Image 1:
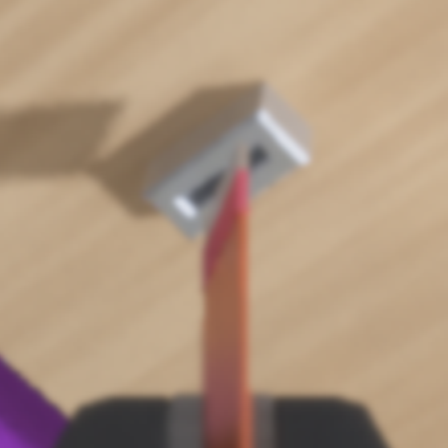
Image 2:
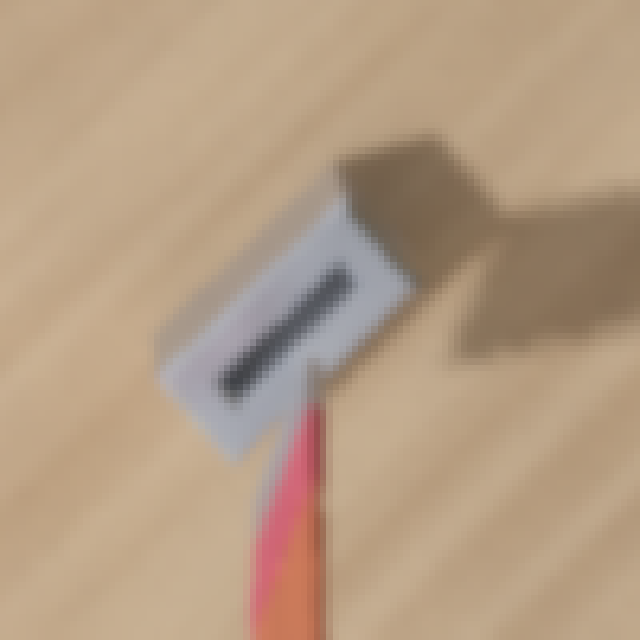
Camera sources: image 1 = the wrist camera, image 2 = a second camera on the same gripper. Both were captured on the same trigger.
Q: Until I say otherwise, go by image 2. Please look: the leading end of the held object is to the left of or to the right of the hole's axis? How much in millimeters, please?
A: 1.0 mm left
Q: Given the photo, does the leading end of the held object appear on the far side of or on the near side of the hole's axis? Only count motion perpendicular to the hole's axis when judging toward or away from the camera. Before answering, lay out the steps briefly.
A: Image 2: tip at (288, 433), hole at (290, 334)
Image 1: tip at (225, 183), hole at (224, 180)
Let g be the gap along the axis, d the offset away from image 2's camera, and s the offset to the right in image 2
s ≈ -1.0 mm
In image 2 it looks 4.0 mm out along the axis: 0.4 g + 0.92 d + 0.01 s = 4.0
In image 1 it looks 0.2 mm out along the axis: 0.55 g - 0.79 d + 0.27 s = 0.2
Solving: g = 4.4 mm, d = 2.5 mm
Answer: Far side
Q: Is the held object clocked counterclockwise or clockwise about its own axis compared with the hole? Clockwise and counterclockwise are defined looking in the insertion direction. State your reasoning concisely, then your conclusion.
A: Across its tip, its midline runs from (280, 430) to (296, 436)
Matched to the hole, that would run from (282, 427) to (293, 440)
So it's rolled about 28° counterclockwise
Answer: Counterclockwise
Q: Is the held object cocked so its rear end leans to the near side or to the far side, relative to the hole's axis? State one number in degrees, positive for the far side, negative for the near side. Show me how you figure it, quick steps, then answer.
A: If it were straight, the held object would be seen about 25° from end-on
It's seen about 28° from end-on
Its rear end leans 28 - 25 = 3° to the far side, so its tip points to the near side
Answer: 3
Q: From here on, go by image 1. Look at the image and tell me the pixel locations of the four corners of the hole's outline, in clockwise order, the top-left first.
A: (180, 201), (257, 147), (269, 159), (192, 212)
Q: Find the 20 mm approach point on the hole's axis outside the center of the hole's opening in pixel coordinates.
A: (198, 337)
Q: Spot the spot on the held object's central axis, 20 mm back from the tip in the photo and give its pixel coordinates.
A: (224, 333)
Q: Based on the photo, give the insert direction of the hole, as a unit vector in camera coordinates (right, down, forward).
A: [0.07, -0.52, 0.85]
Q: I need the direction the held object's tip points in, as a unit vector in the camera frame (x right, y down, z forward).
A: [-0.02, -0.47, 0.88]
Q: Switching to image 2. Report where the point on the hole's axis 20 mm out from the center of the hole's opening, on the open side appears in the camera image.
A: (331, 546)
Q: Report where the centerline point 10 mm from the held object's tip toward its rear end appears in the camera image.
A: (288, 557)
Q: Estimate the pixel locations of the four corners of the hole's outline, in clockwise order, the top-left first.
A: (219, 383), (341, 265), (360, 286), (239, 404)
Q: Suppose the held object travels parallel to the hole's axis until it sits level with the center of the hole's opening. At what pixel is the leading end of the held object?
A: (280, 390)
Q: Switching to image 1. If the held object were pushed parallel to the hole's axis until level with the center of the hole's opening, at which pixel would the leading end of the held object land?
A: (230, 152)
